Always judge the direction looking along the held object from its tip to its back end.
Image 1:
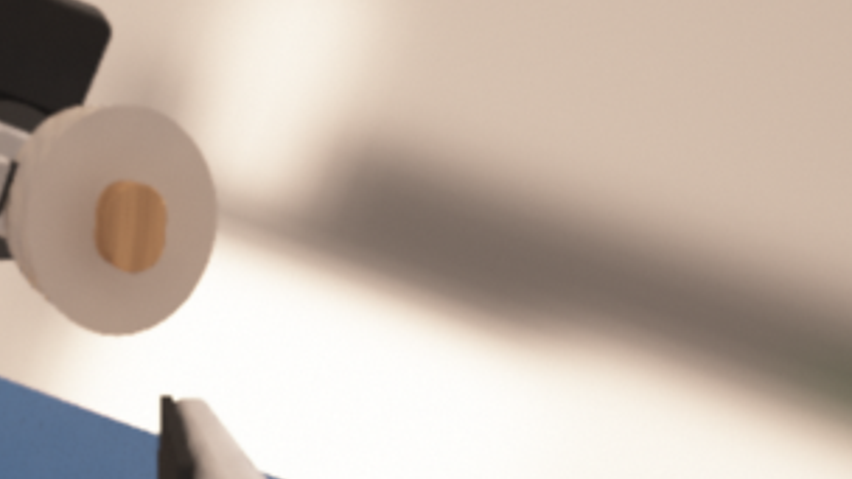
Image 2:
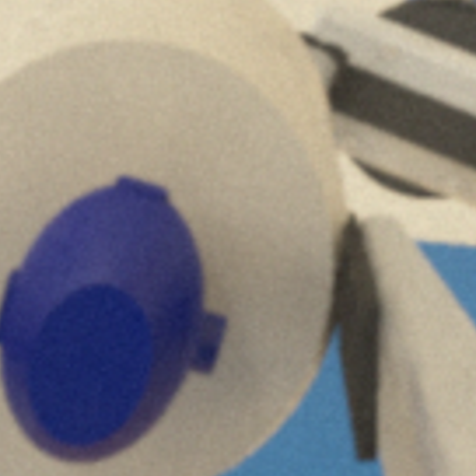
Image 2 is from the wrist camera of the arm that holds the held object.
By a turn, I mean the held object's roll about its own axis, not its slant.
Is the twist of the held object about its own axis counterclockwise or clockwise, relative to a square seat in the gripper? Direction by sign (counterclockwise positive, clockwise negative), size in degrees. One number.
18
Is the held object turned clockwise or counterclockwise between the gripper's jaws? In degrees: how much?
counterclockwise, 18°
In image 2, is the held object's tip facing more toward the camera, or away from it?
away
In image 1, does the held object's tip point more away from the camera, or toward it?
toward
